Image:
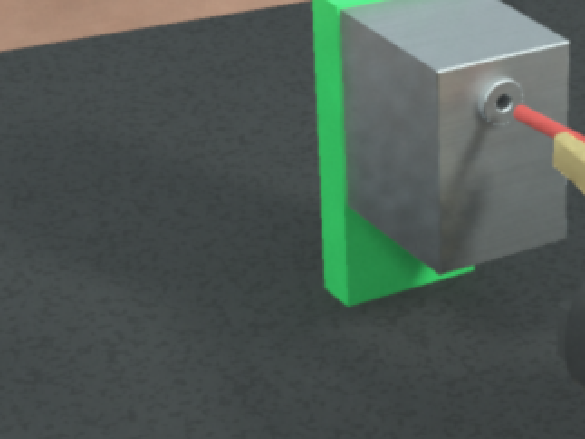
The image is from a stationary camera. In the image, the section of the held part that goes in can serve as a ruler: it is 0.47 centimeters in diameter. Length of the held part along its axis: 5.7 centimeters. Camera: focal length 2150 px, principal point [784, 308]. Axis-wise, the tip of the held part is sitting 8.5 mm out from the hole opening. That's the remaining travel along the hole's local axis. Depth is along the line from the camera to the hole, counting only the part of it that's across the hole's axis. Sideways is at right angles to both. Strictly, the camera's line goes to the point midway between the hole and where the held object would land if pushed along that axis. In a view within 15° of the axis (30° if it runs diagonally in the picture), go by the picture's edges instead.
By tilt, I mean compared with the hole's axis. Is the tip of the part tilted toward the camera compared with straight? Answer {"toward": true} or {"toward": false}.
{"toward": true}

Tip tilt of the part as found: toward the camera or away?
As found, the tip is tilted 4° toward the camera.

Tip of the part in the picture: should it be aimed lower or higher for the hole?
higher

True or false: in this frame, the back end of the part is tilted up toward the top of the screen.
True
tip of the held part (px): [519, 112]
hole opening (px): [504, 103]
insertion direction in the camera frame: [-0.63, -0.41, 0.66]
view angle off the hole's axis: 40°
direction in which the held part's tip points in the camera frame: [-0.70, -0.38, 0.61]
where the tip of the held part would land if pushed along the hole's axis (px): [504, 102]
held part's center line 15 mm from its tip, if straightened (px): [548, 130]
